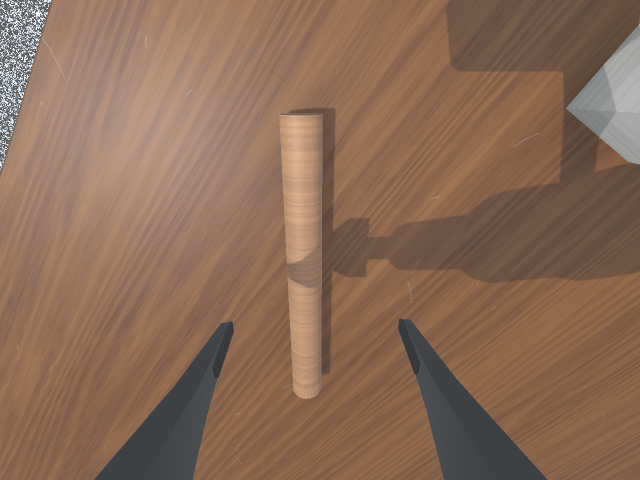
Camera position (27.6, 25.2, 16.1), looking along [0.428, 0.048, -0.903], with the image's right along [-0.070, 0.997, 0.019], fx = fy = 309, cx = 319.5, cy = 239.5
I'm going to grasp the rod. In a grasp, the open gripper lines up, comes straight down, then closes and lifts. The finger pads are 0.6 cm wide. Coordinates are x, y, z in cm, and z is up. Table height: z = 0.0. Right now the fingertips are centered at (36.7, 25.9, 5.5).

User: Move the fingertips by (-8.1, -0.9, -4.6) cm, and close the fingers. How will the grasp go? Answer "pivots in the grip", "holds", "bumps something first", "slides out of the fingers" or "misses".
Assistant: holds

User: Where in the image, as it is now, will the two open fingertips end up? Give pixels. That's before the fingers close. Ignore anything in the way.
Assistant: (229, 116) and (387, 115)

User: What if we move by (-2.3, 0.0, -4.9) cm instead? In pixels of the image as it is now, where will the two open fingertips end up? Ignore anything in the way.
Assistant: (252, 232) and (383, 230)

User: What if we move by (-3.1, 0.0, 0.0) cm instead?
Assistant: (229, 264) and (412, 262)

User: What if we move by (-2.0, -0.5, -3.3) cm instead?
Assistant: (237, 249) and (379, 248)

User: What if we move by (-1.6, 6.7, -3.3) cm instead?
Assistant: (377, 263) and (514, 261)

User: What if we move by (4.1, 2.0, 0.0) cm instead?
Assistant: (278, 392) and (422, 389)

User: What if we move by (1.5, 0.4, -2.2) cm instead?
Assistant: (252, 321) and (390, 318)
